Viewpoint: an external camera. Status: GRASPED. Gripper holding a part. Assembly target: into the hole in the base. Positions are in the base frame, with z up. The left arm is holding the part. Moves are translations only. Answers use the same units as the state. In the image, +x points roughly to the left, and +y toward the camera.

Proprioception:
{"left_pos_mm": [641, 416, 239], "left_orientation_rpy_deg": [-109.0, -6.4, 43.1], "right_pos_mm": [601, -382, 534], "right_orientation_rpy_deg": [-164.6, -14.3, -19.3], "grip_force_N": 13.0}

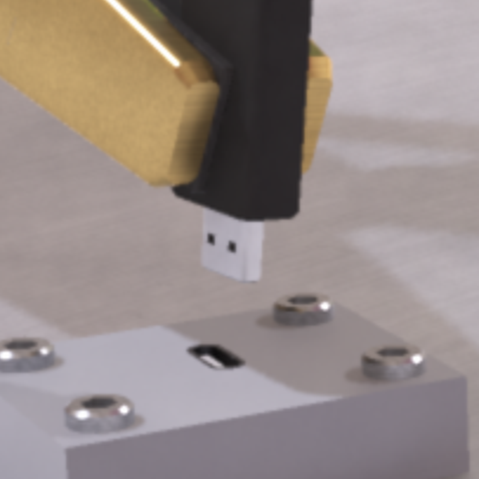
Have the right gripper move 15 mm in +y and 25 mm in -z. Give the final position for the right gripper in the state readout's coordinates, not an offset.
[601, -367, 509]
